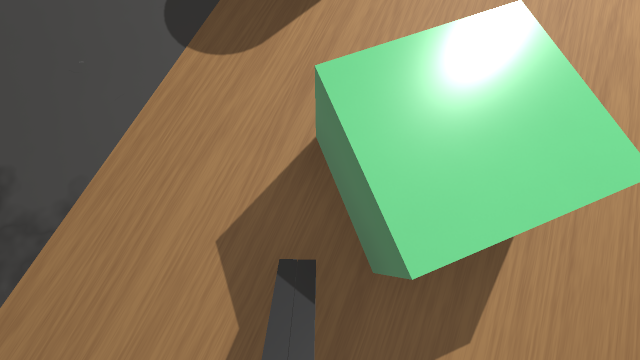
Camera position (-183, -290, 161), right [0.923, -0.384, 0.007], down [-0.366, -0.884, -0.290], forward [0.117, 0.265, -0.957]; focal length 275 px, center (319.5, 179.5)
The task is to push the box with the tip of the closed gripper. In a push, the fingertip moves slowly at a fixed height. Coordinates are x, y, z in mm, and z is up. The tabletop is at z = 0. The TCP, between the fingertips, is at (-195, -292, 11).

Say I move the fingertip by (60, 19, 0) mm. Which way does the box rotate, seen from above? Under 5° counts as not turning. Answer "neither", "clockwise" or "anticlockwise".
neither
